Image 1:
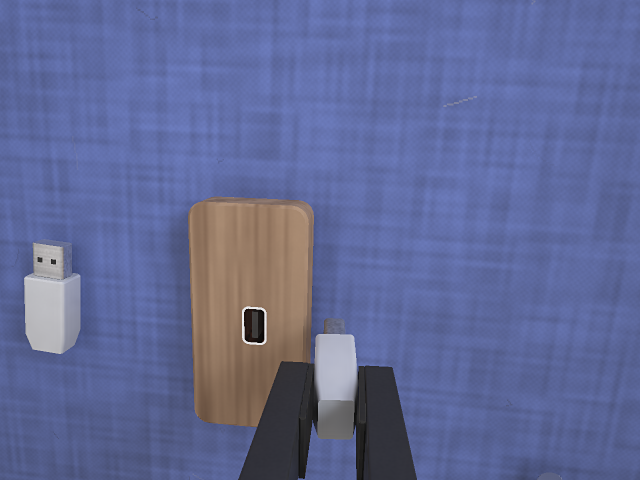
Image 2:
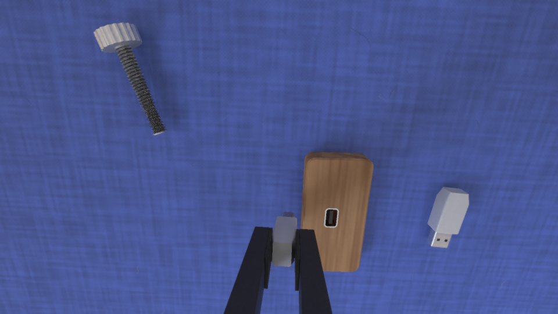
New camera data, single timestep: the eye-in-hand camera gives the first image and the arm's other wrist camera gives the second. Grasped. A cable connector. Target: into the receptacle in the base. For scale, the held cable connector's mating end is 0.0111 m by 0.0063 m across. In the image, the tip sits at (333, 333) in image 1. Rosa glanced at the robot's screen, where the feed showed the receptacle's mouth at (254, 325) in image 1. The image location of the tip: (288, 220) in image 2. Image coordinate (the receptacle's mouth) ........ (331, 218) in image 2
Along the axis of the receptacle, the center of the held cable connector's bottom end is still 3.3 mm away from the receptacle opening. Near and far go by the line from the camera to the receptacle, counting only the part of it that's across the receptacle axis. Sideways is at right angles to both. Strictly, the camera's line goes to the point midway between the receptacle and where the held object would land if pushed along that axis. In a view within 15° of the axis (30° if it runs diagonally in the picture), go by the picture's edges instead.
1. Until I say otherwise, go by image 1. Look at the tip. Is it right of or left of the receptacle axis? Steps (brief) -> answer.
Tip at (333, 333), receptacle at (254, 325)
Gap along the axis ≈ 3.3 mm
Pushed straight in, it lands at (334, 329)
Its miss has a component of 75.4 px right
Scale that way ≈ 3.18 px/mm
Offset = 75.4 / 3.18 = 23.7 mm
Final answer: Right
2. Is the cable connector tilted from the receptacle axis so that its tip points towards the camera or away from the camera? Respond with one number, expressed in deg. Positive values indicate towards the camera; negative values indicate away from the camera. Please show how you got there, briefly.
Tip at (333, 333)
30 mm back along its center line: (335, 397)
If it were straight, that would be at (322, 382)
The difference has a component of 9.6 px away from the camera
At about 3.65 px/mm, that's 9.6 / 3.65 = 2.6 mm
Its rear end leans asin(2.6 / 30) = 5° that way, so its tip points towards the camera
Final answer: 5
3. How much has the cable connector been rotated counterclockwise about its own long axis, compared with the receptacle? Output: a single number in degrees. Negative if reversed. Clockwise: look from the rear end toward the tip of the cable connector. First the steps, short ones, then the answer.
Across its tip, its midline runs from (323, 333) to (344, 334)
Matched to the receptacle, that would run from (323, 333) to (344, 334)
So it's rolled about 0°
Final answer: 0
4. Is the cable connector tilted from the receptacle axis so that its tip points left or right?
Left
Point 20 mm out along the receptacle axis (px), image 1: (236, 353)
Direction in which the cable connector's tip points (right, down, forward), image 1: [0.01, -0.35, 0.94]
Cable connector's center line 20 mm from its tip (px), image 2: (285, 236)
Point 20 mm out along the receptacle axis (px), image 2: (338, 237)
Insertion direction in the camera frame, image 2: [0.01, -0.30, 0.95]
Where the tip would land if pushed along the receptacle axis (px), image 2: (288, 217)
